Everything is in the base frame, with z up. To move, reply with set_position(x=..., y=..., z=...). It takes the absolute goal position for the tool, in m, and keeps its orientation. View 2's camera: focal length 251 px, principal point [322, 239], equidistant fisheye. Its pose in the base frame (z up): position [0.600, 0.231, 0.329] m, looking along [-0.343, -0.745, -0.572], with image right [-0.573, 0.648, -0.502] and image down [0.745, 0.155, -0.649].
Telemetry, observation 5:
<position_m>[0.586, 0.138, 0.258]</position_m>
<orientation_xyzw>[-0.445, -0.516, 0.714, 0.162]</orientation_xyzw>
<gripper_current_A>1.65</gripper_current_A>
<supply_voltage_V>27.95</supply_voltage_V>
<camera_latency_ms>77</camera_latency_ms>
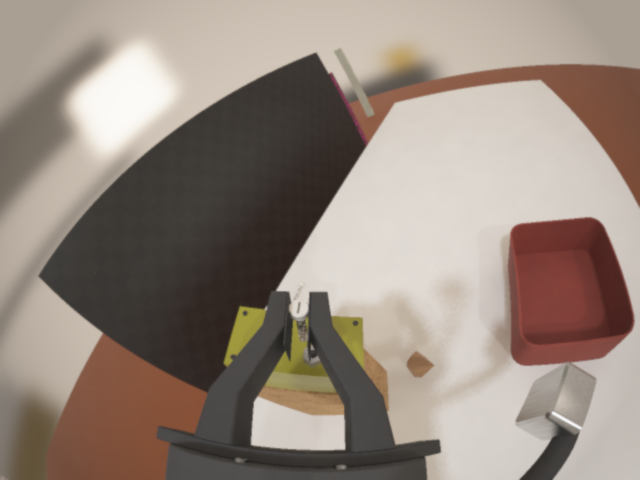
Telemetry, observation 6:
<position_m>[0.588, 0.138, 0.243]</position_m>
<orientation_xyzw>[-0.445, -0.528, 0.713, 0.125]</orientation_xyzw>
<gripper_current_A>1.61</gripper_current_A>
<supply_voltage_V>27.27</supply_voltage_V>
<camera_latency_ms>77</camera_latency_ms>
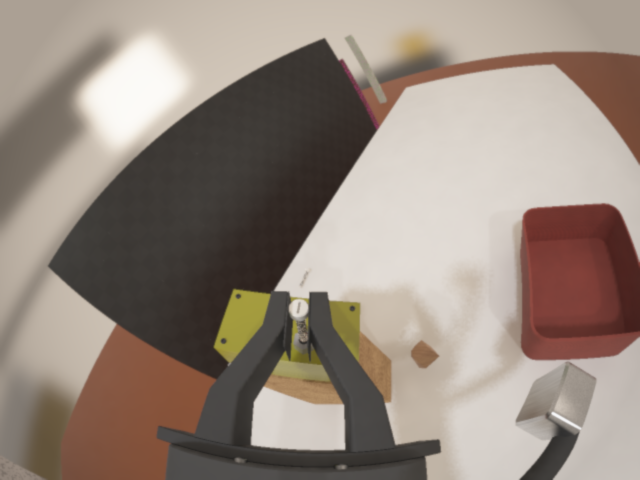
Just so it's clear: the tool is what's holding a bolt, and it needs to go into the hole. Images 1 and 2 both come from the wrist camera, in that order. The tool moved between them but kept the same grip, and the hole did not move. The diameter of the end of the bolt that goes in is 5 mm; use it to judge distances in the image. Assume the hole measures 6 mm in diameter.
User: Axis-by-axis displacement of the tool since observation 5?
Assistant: [0.002, 0.000, -0.015]

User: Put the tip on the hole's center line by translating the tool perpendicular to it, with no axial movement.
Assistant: set_position(x=0.588, y=0.138, z=0.243)
